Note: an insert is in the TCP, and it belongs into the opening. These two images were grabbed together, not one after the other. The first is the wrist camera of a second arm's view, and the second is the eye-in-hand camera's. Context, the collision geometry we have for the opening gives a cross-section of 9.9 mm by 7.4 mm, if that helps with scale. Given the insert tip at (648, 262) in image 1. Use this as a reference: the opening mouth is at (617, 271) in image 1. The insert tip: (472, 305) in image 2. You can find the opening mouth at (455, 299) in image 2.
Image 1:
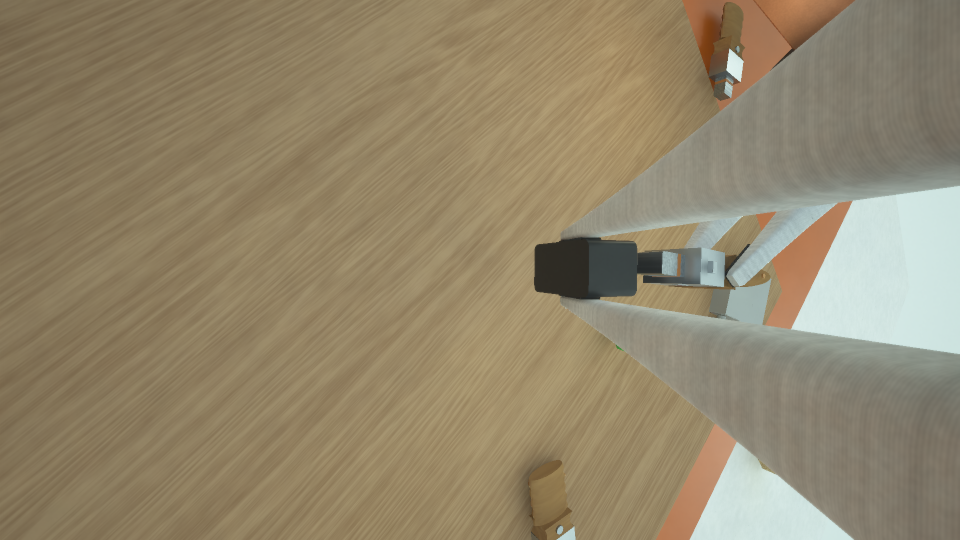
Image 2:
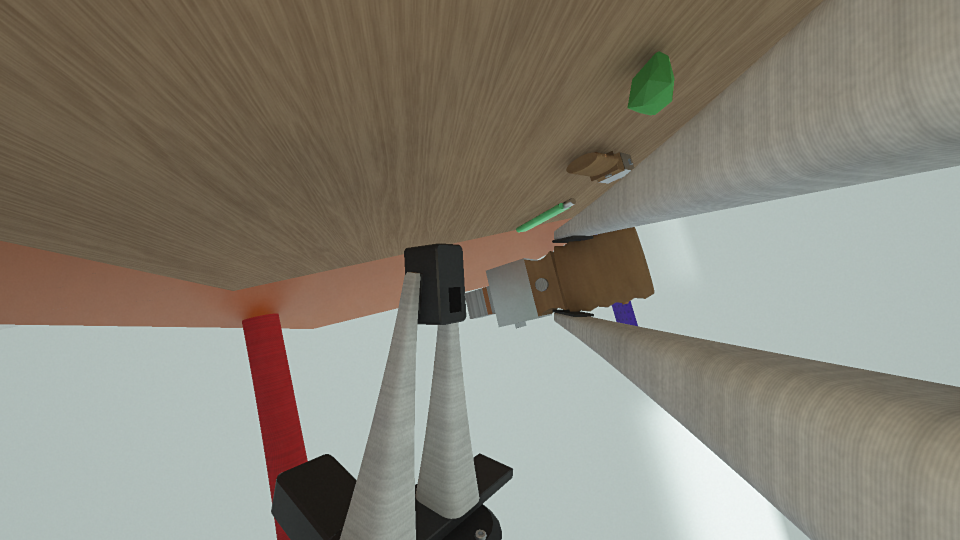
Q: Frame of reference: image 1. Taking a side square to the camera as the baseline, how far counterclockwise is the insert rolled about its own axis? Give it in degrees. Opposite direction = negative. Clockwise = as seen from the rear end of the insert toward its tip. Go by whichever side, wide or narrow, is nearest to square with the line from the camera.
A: -9.5
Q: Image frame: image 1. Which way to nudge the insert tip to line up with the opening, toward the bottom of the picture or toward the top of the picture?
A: Down
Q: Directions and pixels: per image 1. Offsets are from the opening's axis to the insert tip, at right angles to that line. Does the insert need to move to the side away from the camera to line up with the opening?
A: Yes
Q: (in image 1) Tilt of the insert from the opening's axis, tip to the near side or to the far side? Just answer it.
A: Near side
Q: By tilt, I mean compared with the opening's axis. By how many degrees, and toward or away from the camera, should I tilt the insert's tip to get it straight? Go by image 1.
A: 12.3 degrees, away from the camera.
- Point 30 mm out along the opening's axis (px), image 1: (687, 272)
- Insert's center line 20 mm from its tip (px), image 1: (683, 268)
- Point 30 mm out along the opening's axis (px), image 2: (521, 298)
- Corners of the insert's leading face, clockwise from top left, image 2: (464, 294), (474, 293), (479, 317), (469, 318)
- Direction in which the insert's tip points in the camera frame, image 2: [-0.83, 0.28, 0.49]
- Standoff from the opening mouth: 10.5 mm
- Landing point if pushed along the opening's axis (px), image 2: (450, 306)
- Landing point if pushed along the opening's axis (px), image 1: (622, 262)
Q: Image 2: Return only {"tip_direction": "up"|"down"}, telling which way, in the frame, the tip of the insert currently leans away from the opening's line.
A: {"tip_direction": "down"}
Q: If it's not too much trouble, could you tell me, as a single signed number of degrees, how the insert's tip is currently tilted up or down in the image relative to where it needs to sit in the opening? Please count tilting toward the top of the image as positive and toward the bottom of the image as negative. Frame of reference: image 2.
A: -12.5°
